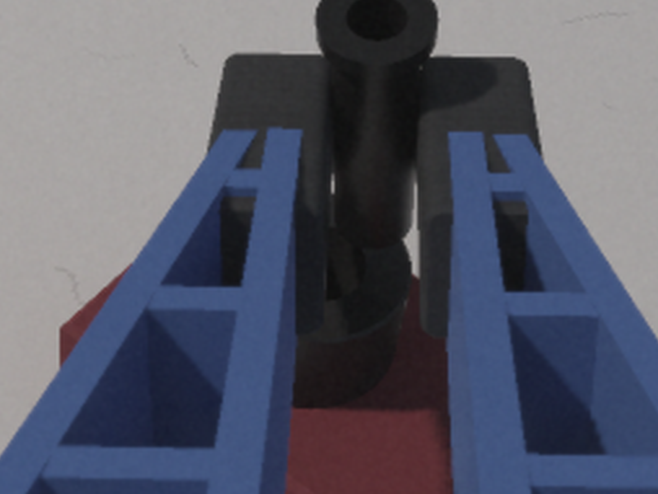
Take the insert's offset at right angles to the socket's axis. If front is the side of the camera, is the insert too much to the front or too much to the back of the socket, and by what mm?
Too much to the back, 2.3 mm.
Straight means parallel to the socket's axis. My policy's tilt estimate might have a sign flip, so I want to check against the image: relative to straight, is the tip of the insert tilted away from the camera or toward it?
The tip is tilted away from the camera.
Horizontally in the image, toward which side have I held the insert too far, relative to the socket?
The right.
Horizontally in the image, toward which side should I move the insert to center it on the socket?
The left.
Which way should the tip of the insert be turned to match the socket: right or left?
Left
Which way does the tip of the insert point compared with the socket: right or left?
Right
